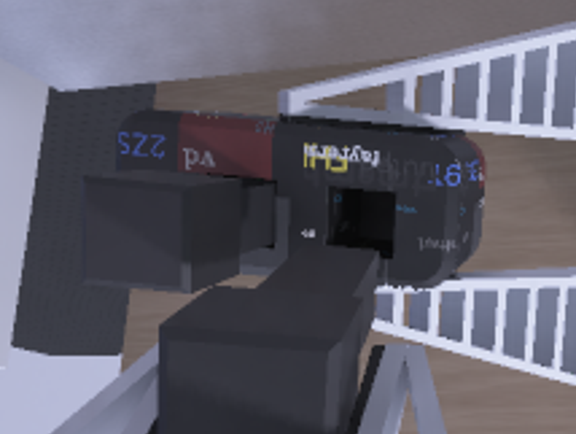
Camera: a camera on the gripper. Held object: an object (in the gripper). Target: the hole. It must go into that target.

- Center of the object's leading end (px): (340, 282)
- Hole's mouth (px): (360, 222)
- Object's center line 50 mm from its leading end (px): (284, 363)
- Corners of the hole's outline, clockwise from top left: (328, 185), (395, 192), (392, 259), (325, 252)
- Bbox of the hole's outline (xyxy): [325, 185, 395, 259]
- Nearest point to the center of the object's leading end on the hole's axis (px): (312, 241)
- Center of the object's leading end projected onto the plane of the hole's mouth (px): (383, 256)
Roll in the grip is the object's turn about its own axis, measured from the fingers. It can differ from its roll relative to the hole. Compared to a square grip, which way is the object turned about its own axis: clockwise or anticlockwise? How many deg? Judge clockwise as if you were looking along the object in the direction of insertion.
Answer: Clockwise, 5 degrees
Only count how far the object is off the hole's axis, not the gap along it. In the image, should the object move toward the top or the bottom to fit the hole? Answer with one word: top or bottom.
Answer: top
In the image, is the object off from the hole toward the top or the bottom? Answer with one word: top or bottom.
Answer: bottom
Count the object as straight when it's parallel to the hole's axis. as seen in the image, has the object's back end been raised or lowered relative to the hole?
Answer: it's been lowered.
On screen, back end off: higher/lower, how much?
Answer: Lower, 2°
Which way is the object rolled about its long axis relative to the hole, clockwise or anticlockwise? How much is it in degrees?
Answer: Clockwise, 1 degree
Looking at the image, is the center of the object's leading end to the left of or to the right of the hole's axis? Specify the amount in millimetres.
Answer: Right, 3.8 mm
